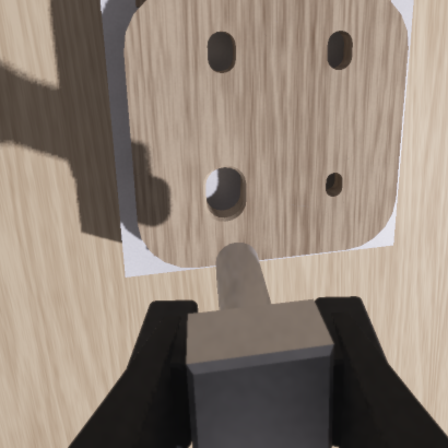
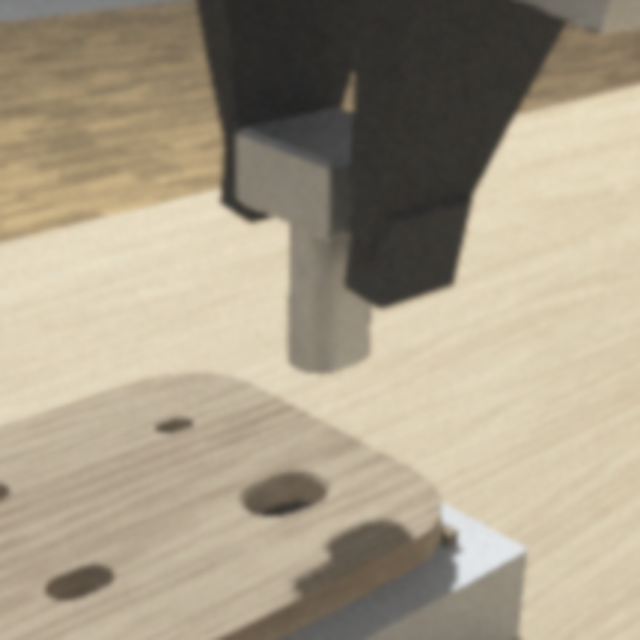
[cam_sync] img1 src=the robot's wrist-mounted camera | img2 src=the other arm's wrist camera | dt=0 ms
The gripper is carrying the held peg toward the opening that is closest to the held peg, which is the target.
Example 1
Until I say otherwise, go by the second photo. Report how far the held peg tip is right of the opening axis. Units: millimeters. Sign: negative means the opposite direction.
8.3

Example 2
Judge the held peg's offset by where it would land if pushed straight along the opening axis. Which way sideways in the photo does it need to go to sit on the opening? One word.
left

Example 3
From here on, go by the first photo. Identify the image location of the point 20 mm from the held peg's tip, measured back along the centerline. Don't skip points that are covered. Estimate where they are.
(247, 326)

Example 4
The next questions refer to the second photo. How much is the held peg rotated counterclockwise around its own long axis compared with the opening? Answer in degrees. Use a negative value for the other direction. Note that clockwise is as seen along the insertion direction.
0.9

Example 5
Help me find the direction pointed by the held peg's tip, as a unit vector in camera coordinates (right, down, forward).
[-0.02, 0.83, 0.55]

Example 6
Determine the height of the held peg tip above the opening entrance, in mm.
25.0 mm

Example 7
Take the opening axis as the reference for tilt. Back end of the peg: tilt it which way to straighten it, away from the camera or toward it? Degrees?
Away from the camera, 3.1°

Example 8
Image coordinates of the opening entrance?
(285, 493)

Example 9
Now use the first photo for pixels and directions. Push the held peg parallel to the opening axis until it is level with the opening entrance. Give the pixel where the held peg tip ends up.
(225, 225)

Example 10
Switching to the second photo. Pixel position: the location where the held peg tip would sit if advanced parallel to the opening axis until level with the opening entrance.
(329, 475)

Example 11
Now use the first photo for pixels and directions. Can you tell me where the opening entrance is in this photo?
(225, 194)

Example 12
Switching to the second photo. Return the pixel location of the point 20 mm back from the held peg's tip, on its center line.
(331, 251)

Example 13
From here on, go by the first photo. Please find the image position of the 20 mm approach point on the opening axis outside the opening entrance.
(234, 224)

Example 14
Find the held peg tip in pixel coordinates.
(237, 271)

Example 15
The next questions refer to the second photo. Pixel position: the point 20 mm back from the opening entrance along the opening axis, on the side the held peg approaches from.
(283, 397)

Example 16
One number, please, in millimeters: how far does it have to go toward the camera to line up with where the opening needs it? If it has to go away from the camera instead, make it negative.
+6.8 mm

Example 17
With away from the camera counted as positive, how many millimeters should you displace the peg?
-6.8 mm

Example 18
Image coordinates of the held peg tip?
(329, 356)
